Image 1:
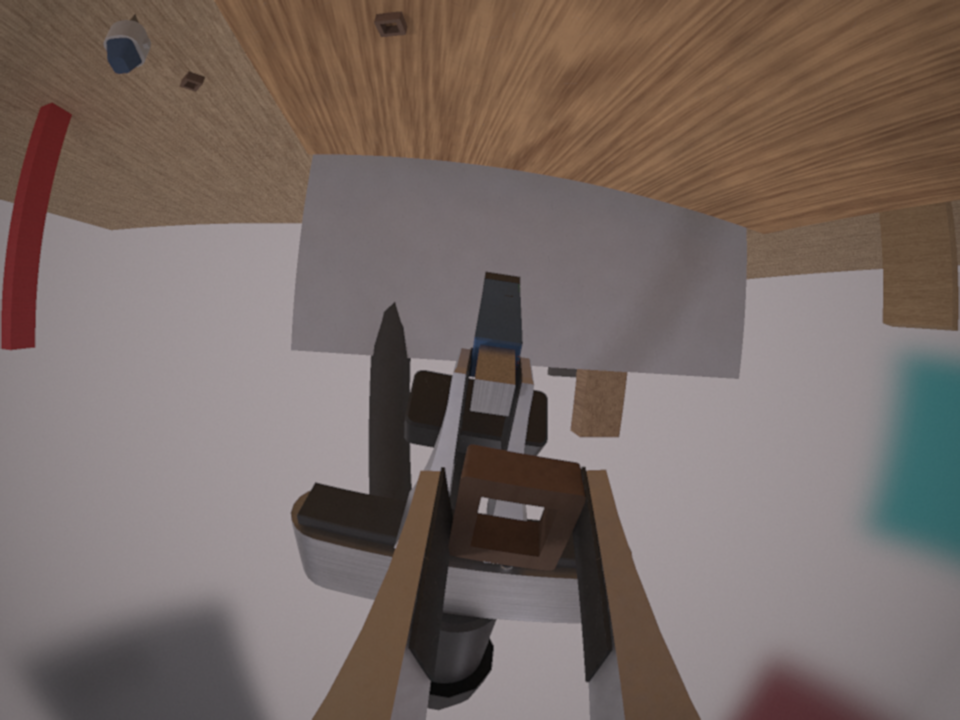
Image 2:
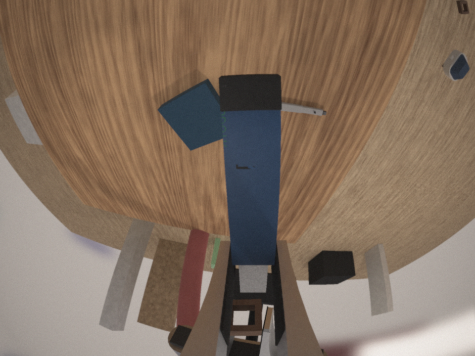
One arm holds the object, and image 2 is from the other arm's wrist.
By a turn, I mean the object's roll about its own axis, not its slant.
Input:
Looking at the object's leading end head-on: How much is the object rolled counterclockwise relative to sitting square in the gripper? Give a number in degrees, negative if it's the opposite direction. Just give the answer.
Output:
12
